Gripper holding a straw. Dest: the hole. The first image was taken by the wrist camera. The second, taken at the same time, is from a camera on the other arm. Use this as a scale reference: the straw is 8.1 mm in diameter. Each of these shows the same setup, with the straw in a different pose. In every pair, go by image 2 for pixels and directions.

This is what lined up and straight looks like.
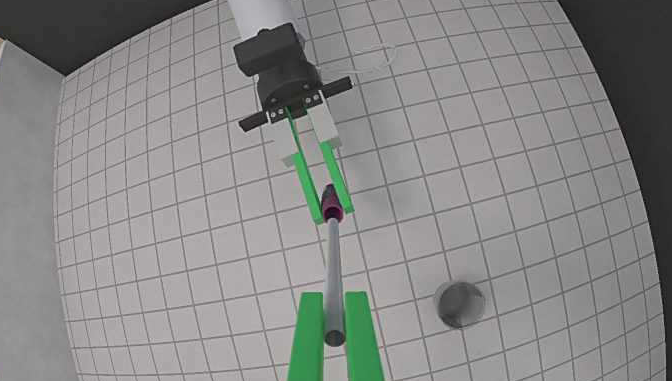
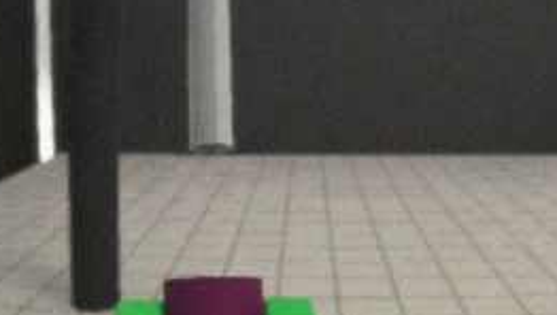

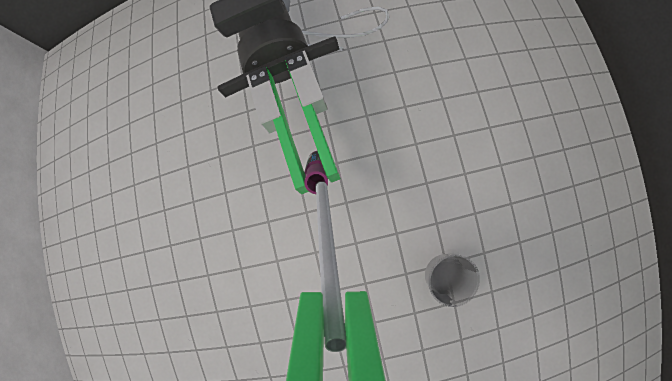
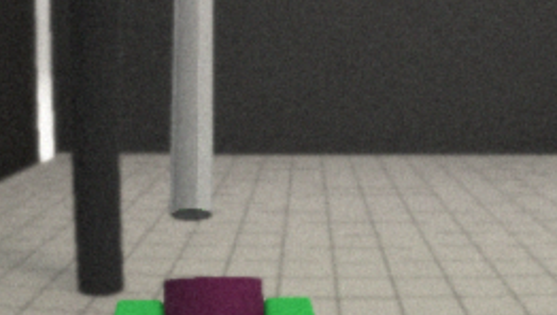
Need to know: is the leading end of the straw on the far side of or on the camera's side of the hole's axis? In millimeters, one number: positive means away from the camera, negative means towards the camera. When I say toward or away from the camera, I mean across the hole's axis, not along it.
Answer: 1.6
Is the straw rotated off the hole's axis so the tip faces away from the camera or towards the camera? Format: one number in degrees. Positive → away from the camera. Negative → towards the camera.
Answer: -8
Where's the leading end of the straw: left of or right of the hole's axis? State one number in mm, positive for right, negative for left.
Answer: -3.9
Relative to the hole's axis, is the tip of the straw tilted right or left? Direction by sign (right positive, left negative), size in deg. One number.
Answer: -1

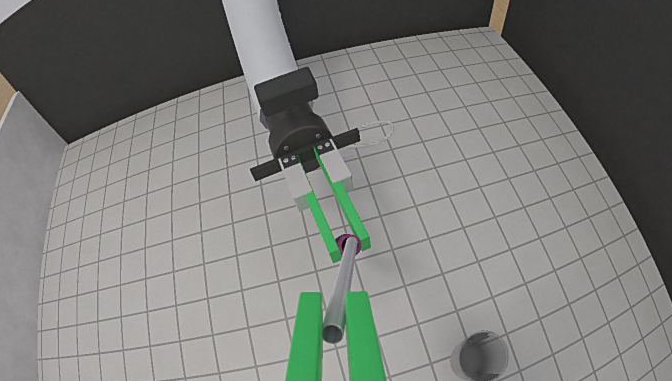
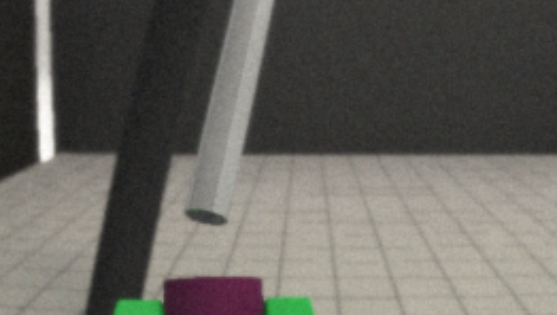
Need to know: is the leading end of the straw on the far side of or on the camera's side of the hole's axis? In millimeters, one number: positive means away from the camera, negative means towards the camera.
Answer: -2.5
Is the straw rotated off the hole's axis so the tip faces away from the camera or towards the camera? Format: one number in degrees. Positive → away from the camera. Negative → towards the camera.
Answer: -10
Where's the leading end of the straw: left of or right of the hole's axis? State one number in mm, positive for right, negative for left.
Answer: -1.2
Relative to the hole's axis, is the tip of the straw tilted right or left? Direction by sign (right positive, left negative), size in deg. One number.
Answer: -13
